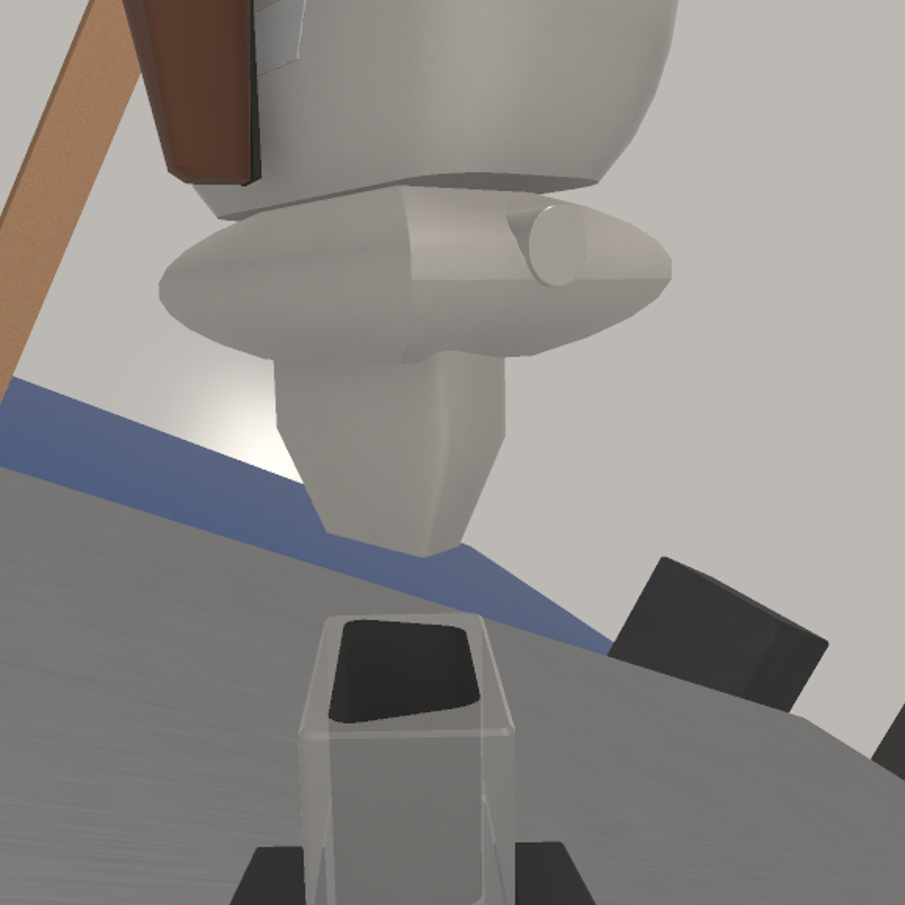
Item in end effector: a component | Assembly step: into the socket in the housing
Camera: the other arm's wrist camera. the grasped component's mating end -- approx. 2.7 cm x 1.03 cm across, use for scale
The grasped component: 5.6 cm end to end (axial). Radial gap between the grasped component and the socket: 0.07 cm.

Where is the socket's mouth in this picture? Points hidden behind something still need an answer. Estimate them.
[404, 662]
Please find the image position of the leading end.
[396, 539]
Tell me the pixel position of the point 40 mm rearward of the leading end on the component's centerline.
[385, 81]
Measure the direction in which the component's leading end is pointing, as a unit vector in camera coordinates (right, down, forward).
[0.03, 0.98, 0.22]
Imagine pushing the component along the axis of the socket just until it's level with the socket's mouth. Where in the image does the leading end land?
[398, 629]
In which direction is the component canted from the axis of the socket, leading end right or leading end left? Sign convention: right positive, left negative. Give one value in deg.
0.0
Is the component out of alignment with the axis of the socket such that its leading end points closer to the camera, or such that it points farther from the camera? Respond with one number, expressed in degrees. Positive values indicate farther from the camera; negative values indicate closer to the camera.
+0.1
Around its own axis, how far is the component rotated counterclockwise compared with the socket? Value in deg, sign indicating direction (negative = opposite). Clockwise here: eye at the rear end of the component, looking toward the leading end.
+35.7
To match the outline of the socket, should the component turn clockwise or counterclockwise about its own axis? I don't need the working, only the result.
clockwise
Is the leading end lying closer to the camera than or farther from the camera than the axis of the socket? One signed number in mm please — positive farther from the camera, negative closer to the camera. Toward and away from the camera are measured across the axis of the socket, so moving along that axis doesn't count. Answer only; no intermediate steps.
+10
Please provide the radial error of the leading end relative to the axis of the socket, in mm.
10 mm
